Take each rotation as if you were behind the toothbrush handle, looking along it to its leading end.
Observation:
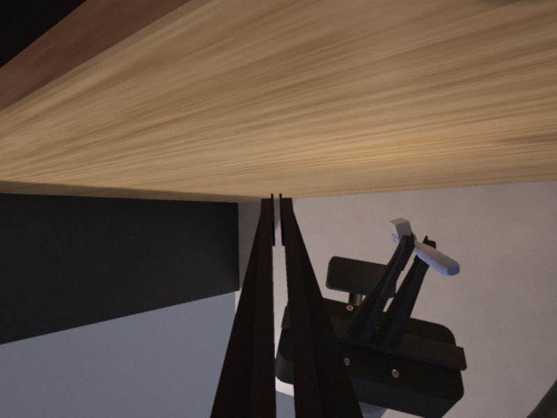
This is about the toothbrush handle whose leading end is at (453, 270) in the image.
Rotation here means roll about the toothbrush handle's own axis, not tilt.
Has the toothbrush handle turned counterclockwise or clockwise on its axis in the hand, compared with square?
Clockwise
